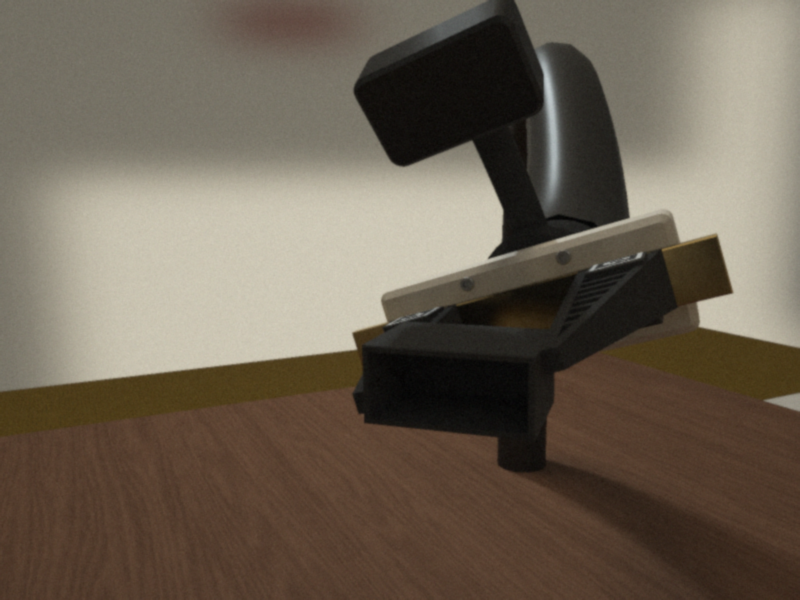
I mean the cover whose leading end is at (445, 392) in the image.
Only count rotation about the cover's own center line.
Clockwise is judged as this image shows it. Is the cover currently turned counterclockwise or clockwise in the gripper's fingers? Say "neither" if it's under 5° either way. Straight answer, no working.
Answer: clockwise
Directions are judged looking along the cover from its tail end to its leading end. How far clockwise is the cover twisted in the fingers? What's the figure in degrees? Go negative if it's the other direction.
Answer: -17
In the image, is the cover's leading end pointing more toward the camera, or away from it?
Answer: toward
